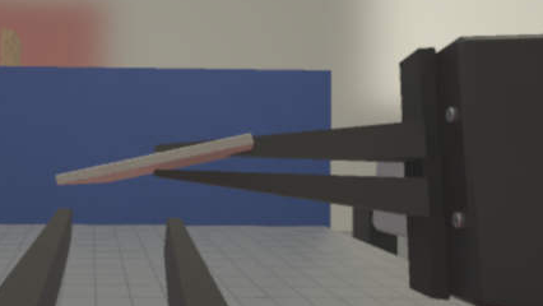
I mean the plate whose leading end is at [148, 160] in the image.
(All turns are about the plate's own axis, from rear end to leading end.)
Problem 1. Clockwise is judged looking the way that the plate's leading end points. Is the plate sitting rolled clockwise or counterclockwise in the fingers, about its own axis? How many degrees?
13° clockwise
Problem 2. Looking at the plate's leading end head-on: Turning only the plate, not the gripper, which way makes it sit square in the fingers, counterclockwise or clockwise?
clockwise
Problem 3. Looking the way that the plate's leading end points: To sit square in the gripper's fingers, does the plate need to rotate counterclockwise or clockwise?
counterclockwise
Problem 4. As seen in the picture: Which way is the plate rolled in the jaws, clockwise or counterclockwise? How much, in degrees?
13° counterclockwise
